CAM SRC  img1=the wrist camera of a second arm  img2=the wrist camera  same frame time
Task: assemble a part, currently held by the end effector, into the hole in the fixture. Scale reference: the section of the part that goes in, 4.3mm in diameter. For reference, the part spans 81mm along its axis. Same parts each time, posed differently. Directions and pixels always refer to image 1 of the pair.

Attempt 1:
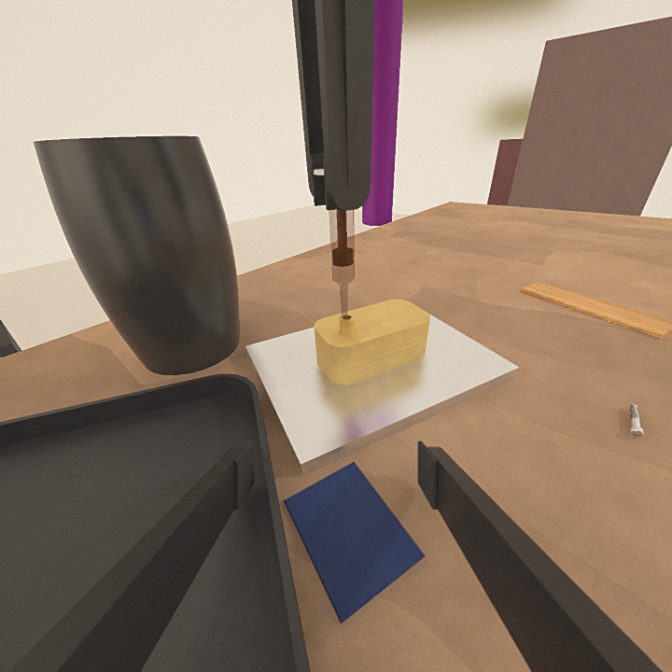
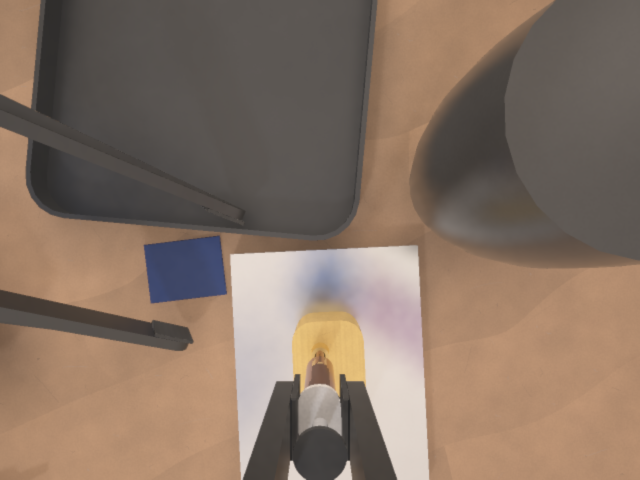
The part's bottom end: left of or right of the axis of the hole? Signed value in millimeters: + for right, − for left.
-1.0
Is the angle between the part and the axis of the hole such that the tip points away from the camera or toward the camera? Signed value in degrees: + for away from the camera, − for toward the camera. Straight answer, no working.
-1
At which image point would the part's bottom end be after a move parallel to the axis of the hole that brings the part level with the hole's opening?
(344, 317)

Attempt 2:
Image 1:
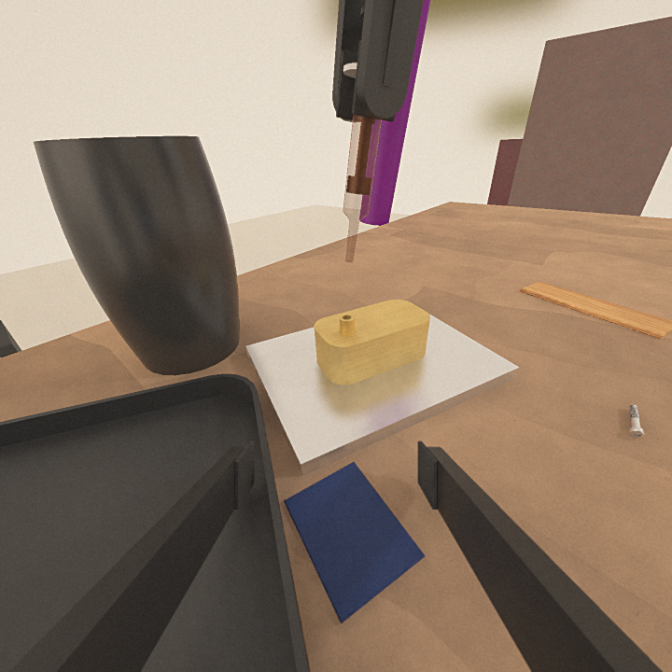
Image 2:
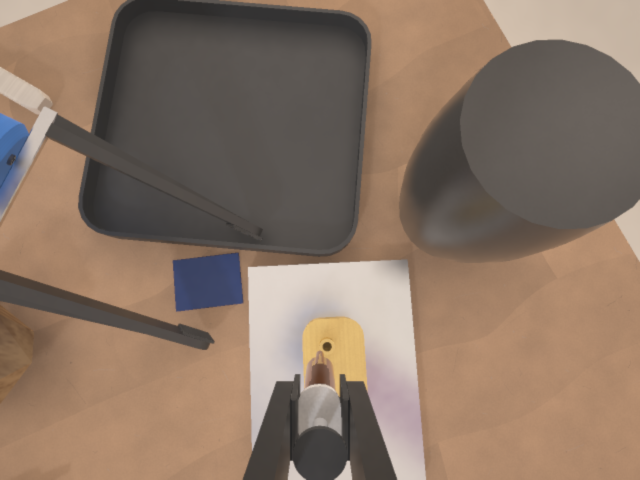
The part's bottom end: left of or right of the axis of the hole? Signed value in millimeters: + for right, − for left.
1.6
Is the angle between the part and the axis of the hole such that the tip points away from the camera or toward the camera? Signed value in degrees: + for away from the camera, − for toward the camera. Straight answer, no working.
-4
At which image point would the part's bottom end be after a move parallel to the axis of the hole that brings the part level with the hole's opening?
(350, 320)

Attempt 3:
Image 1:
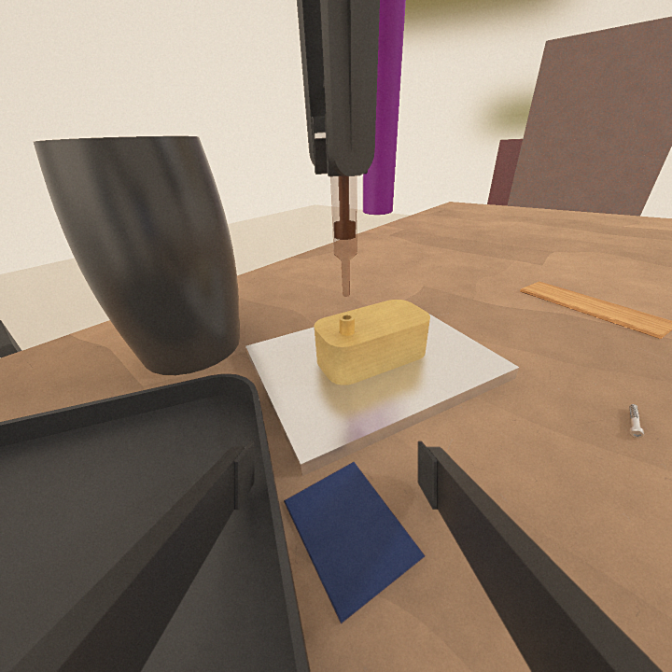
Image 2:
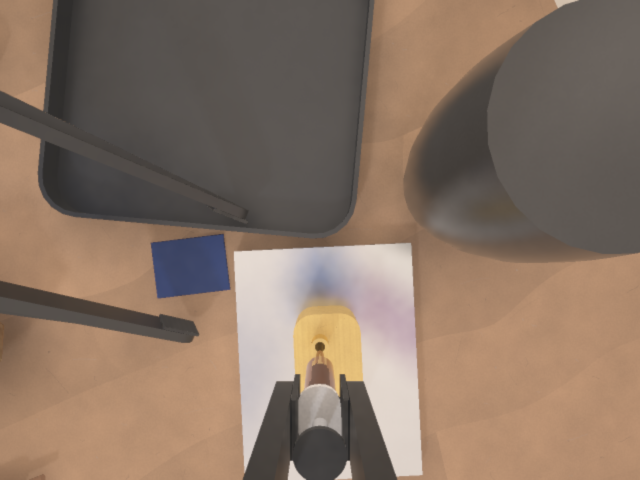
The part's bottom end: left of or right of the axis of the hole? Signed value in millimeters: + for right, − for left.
0.0
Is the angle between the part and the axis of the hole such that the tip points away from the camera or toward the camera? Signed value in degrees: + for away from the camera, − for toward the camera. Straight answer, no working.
0
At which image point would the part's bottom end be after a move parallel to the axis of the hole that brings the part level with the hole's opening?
(346, 317)

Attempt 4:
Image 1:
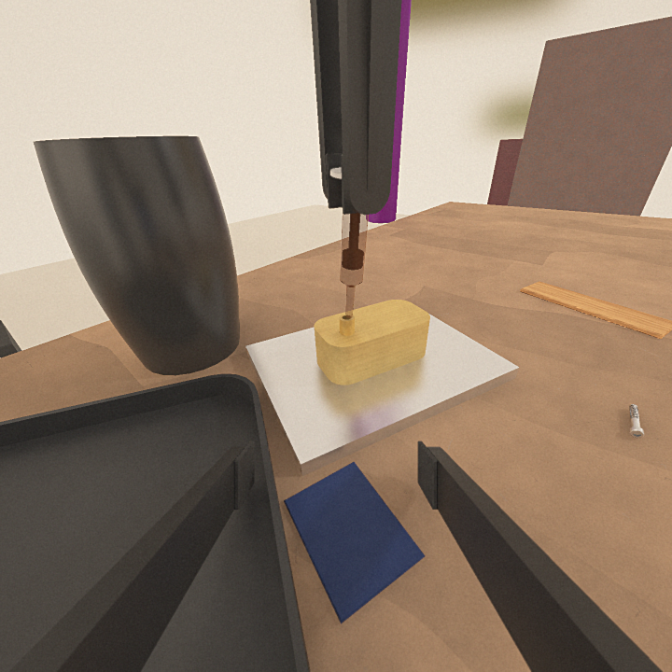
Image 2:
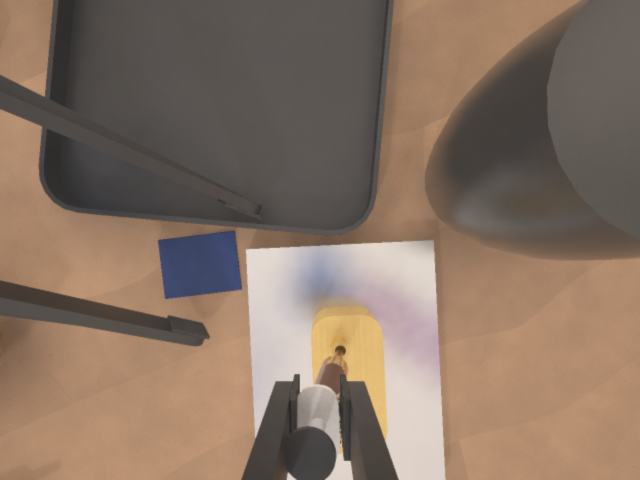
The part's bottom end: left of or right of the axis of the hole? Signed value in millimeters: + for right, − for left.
1.2
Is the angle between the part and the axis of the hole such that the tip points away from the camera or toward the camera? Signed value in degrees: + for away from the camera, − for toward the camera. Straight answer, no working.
7
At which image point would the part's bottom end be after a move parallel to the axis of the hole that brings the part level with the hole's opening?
(349, 317)

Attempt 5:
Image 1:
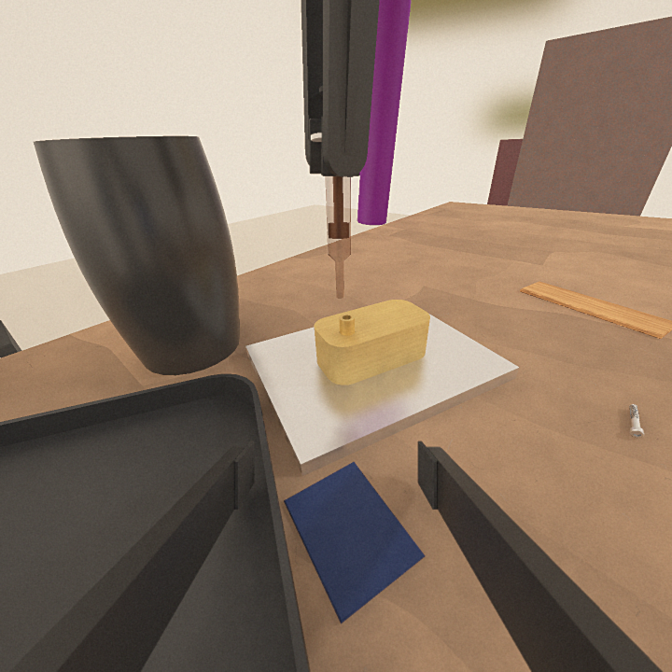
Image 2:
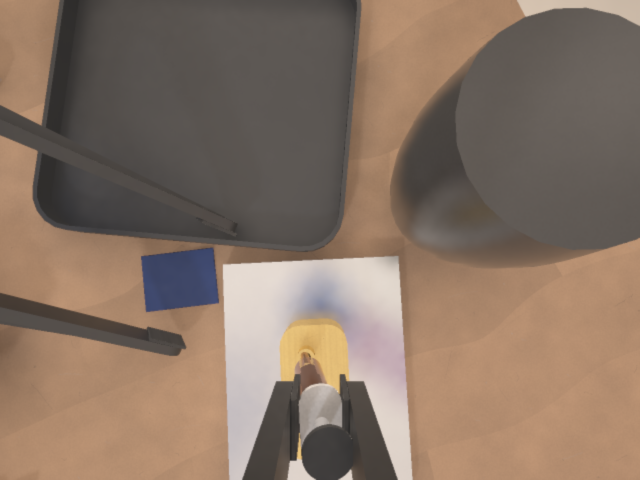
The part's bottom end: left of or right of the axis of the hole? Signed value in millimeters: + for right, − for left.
-3.0
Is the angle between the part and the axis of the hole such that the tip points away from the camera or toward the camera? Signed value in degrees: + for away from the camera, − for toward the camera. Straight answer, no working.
-7
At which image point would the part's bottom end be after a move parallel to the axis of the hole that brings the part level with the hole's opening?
(340, 319)
